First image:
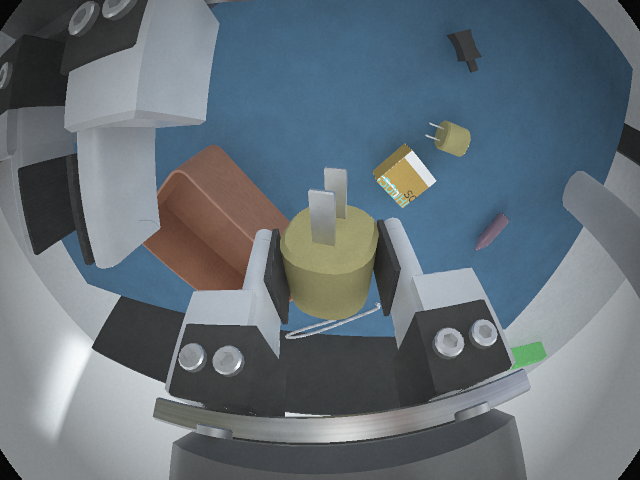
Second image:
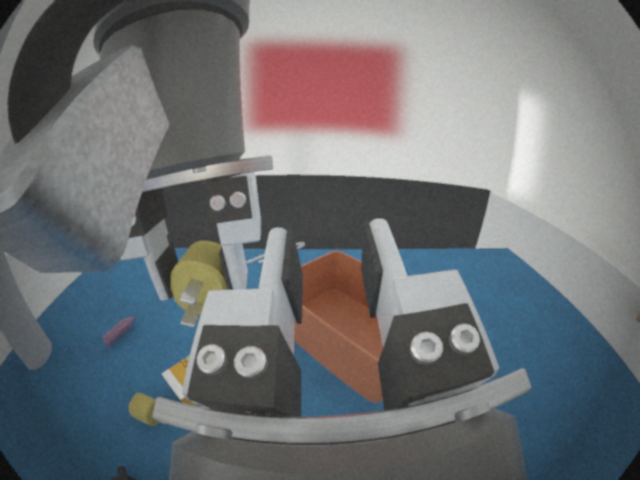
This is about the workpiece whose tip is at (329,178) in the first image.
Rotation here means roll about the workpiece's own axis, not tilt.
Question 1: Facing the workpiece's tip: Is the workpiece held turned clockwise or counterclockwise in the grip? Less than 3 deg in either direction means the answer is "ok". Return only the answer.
Clockwise
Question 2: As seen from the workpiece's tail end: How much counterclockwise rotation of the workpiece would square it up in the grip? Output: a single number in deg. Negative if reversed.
-20
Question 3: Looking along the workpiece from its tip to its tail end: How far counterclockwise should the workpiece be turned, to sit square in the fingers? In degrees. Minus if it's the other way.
20
